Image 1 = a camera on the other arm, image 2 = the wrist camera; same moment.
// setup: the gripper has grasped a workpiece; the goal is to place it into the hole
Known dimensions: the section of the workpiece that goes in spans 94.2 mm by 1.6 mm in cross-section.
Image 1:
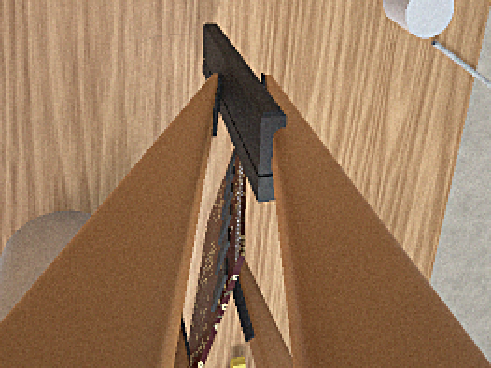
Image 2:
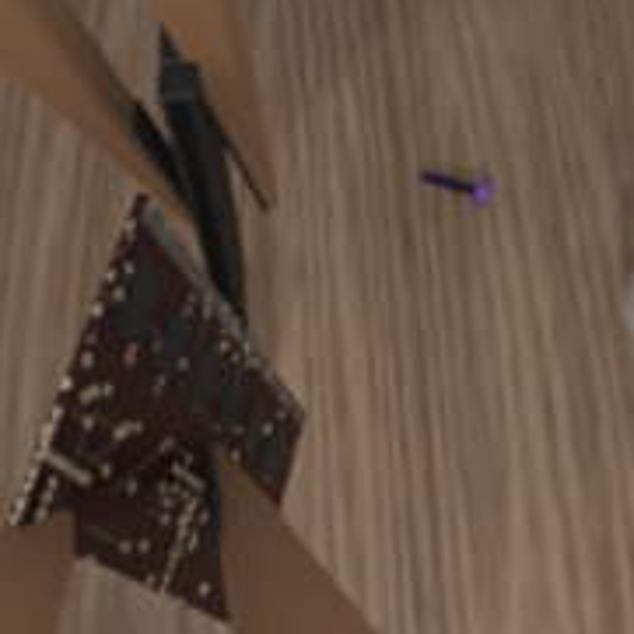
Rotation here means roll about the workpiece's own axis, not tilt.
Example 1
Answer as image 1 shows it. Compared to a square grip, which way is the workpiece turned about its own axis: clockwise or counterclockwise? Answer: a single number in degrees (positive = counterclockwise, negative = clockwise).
-27

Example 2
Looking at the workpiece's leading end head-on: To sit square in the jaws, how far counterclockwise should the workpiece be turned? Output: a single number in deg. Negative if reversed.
27

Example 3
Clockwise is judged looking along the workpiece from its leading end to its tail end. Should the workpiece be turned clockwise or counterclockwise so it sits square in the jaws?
Counterclockwise

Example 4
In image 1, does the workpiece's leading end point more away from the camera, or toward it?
Toward
